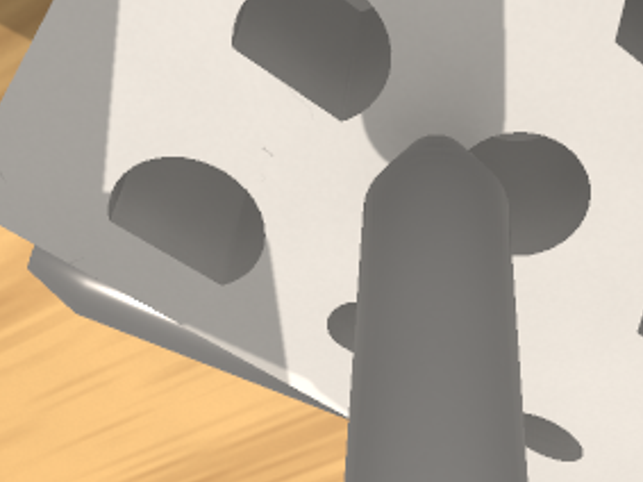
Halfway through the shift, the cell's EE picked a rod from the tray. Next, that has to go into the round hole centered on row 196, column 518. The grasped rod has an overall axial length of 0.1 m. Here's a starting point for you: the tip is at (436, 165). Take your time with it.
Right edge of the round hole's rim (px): (590, 199)
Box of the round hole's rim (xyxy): [445, 132, 590, 256]
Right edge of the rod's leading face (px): (470, 166)
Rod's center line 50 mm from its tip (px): (436, 447)
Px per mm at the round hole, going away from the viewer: 6.6
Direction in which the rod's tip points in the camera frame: [0.00, -0.75, 0.66]
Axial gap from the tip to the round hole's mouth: 1.7 mm
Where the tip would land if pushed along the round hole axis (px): (436, 158)
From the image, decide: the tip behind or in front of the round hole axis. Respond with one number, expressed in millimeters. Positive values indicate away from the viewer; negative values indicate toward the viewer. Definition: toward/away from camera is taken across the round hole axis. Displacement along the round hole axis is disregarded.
-5.3
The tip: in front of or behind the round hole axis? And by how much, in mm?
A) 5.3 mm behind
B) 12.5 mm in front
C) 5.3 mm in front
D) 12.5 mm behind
C
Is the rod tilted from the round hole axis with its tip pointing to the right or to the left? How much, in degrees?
Left, 3 deg
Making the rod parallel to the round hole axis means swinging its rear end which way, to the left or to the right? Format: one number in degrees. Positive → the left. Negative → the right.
3
